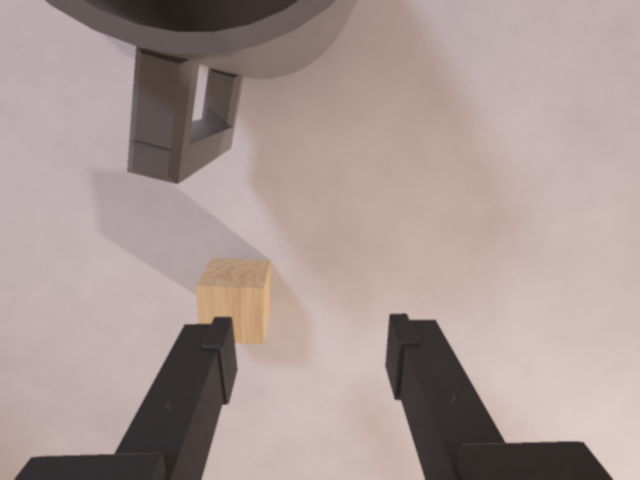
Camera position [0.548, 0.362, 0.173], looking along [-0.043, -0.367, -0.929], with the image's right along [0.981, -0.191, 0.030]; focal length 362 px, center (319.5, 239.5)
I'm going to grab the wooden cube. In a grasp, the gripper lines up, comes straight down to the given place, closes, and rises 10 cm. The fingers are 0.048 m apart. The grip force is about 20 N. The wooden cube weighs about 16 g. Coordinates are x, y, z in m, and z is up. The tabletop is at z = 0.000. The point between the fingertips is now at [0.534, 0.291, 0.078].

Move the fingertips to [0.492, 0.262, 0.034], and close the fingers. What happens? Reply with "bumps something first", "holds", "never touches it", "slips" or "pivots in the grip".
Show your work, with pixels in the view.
Open fingertips: [180, 350] and [284, 348]
Their height above the table: 0.034 m
Way in: clear.
Between the pads: nothing. They close 0.004 m short of it.
Answer: never touches it

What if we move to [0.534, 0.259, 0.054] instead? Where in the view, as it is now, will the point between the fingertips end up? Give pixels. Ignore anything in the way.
[326, 369]

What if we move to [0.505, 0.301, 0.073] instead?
[217, 322]

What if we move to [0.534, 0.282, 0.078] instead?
[317, 365]

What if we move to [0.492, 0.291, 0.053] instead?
[204, 320]

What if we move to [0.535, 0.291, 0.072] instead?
[314, 330]

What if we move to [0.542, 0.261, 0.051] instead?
[344, 357]

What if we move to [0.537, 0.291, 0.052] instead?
[317, 298]
